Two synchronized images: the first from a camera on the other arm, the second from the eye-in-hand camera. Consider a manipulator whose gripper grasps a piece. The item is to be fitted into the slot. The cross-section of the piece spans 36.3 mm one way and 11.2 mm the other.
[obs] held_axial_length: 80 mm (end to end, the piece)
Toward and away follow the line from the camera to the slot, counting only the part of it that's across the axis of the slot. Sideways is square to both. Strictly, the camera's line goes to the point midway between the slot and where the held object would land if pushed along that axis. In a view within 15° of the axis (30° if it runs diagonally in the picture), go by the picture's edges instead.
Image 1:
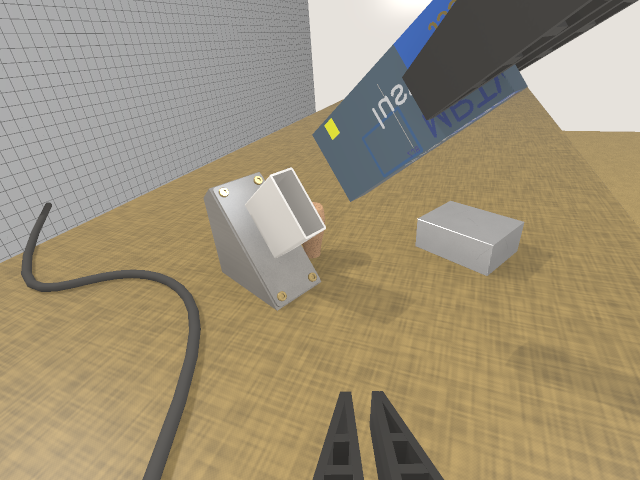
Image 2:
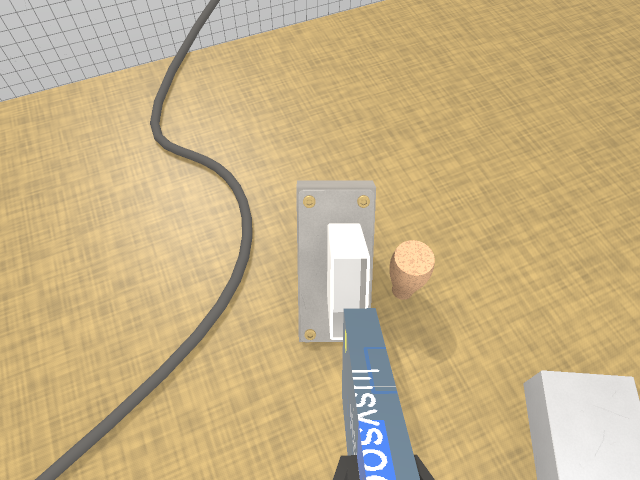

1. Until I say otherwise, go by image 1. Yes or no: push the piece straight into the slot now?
Yes. It's lined up and straight, so guide it straight in.
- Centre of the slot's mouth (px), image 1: (298, 202)
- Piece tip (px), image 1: (338, 165)
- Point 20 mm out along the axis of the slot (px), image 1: (315, 187)
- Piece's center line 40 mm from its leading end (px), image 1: (396, 115)
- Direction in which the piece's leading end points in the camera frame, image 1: [-0.51, 0.30, 0.81]
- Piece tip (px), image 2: (358, 352)
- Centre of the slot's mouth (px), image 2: (349, 299)
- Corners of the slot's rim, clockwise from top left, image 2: (333, 258), (367, 258), (364, 337), (332, 337)
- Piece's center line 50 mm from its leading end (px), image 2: (375, 458)
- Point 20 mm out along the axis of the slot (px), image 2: (353, 321)
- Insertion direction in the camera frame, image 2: [-0.02, -0.35, 0.93]
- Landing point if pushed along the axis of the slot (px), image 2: (349, 296)
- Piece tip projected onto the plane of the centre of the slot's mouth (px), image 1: (297, 200)
